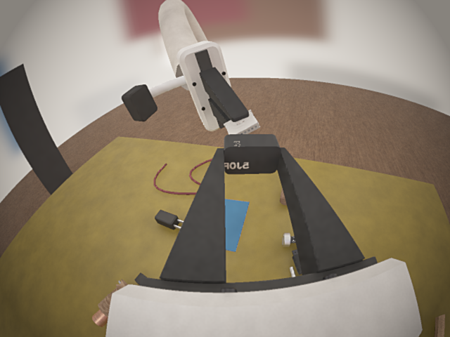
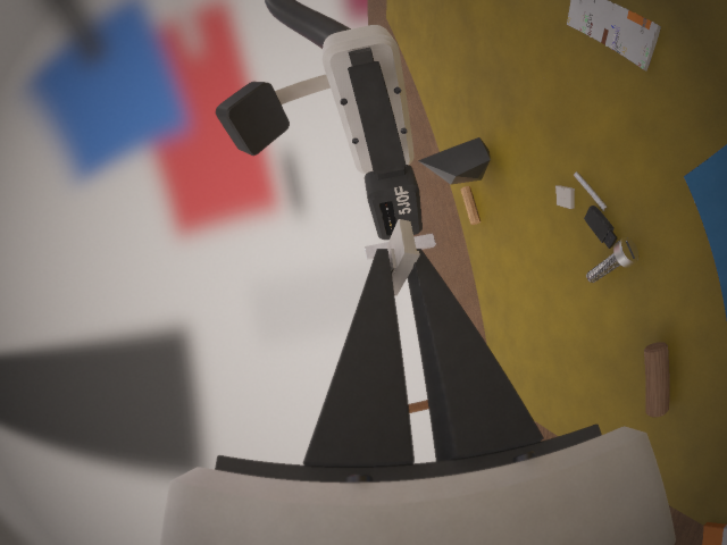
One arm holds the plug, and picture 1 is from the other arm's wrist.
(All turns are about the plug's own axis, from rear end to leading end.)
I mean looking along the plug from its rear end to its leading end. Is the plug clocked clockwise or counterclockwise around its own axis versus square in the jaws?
Clockwise

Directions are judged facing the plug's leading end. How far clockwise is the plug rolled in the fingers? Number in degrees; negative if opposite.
-13.4

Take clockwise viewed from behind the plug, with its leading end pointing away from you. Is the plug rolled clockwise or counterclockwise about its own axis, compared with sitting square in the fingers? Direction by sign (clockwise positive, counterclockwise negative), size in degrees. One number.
13.4

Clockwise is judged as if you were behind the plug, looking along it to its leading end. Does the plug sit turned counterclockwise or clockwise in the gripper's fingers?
Clockwise
